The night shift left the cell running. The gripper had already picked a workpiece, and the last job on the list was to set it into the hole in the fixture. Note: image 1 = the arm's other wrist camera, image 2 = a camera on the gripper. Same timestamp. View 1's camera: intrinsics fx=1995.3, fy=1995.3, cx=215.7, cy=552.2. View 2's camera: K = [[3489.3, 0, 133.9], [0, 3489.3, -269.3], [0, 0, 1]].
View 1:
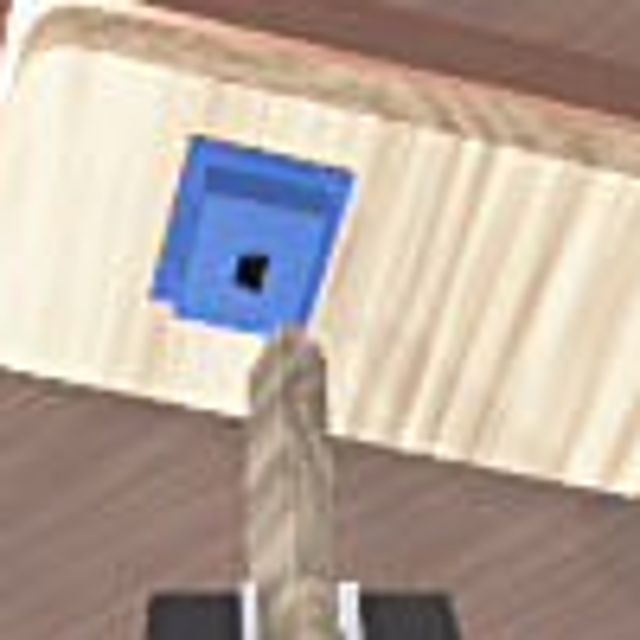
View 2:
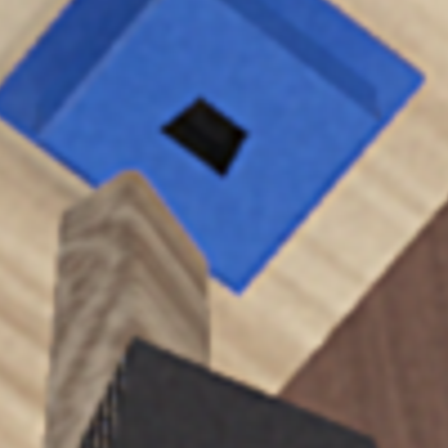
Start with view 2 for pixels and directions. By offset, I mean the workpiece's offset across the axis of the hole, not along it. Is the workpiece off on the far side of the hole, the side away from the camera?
Yes
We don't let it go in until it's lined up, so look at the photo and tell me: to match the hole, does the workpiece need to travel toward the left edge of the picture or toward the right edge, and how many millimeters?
Toward the right edge, 4.0 mm
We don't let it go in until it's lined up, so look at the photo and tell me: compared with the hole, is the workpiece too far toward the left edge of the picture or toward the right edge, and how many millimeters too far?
Toward the left edge, 4.0 mm
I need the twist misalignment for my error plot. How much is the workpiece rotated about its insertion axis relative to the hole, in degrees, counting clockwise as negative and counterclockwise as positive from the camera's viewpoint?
-16°
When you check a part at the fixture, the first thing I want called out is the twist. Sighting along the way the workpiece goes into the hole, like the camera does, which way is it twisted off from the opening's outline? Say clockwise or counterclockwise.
clockwise
